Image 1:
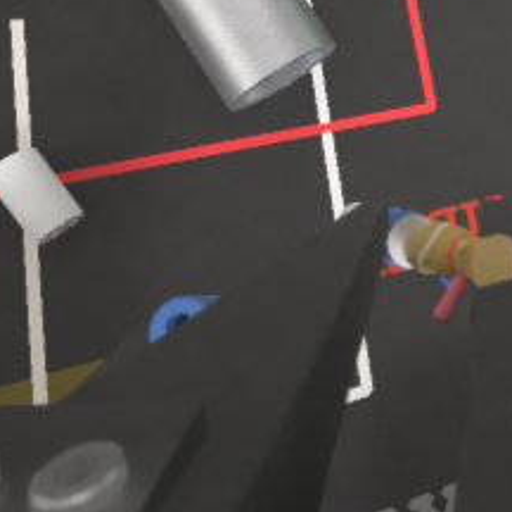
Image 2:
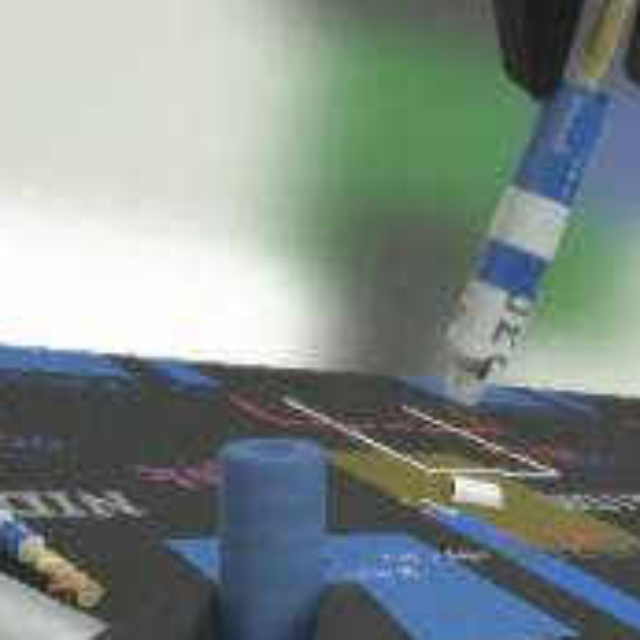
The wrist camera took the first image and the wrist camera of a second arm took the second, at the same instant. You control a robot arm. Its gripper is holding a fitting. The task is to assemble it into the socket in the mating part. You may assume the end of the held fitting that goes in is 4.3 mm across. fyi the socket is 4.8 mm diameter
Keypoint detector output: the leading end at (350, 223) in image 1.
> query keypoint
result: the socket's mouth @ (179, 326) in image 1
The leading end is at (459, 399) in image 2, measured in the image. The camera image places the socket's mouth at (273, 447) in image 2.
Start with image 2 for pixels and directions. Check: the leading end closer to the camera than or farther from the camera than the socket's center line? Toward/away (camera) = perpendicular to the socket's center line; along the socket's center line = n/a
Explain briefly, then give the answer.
Image 2: leading end at (459, 399), socket at (273, 447)
Image 1: leading end at (350, 223), socket at (179, 326)
Let g be the gap along the axis, d the offset away from image 2's camera, and s the offset to the right in image 2
s ≈ 20.2 mm
In image 2 it looks 6.0 mm out along the axis: 0.98 g + 0.2 d - 0.02 s = 6.0
In image 1 it looks -14.2 mm across the axis (down is positive): -0.86 d + 0.51 s = -14.2
Solving: g = 0.7 mm, d = 28.5 mm
=> farther
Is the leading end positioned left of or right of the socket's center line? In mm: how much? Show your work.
Leading end at (459, 399), socket at (273, 447)
Gap along the axis ≈ 0.9 mm
Pushed straight in, it lands at (458, 406)
Its miss has a component of 182.5 px right
Scale that way ≈ 9.05 px/mm
Offset = 182.5 / 9.05 = 20.2 mm
=> 20.2 mm right
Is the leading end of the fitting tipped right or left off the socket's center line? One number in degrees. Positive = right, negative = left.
-20
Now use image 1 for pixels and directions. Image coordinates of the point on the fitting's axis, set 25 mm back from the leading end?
(385, 233)
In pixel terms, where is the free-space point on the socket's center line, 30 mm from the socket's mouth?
(118, 335)
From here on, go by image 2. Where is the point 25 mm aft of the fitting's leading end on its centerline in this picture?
(535, 208)
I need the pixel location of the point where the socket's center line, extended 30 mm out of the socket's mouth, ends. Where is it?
(277, 136)
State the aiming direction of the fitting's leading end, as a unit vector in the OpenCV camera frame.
[-0.36, 0.93, 0.08]
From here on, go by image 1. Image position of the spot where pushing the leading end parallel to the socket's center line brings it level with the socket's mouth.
(350, 223)
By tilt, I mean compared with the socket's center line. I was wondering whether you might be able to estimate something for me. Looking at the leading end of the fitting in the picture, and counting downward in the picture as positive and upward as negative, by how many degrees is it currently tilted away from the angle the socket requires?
-8°
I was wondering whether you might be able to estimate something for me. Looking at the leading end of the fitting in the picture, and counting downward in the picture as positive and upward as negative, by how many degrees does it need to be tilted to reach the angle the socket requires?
+8°
